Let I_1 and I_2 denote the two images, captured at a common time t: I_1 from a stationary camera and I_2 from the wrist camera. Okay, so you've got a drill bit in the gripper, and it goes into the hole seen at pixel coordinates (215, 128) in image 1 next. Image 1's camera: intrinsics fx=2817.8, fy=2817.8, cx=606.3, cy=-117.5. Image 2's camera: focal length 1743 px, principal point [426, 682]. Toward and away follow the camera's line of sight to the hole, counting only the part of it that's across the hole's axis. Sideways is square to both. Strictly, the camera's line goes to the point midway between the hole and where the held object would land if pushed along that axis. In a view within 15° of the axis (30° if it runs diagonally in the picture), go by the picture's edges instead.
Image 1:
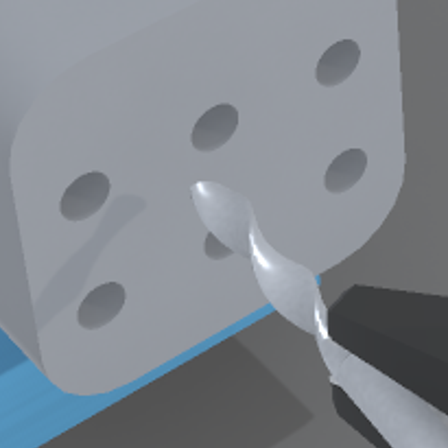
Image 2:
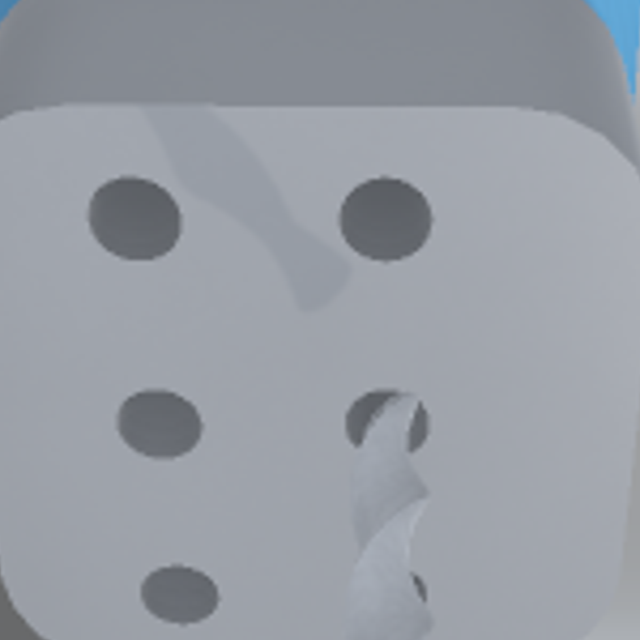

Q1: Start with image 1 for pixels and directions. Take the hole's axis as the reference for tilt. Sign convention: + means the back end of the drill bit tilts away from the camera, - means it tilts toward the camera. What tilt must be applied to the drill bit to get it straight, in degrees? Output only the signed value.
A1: +2.3
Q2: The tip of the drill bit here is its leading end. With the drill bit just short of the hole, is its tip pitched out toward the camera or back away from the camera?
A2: Back away from the camera
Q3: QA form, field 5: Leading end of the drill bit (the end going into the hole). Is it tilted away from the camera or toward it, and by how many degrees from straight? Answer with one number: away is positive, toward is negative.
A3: 2.3°
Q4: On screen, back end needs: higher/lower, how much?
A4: Higher, 4.5°
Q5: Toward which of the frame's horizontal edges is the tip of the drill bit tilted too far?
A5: Toward the top edge
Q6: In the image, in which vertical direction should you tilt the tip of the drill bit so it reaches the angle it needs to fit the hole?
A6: Down
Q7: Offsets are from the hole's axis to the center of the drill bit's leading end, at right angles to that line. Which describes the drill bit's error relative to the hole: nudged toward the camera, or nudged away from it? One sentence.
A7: It's nudged toward the camera.
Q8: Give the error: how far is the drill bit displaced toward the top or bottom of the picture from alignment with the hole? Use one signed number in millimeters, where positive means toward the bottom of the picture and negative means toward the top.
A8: +5.6 mm
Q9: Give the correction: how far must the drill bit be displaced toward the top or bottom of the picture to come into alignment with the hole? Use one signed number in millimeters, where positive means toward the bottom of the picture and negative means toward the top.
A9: -5.6 mm
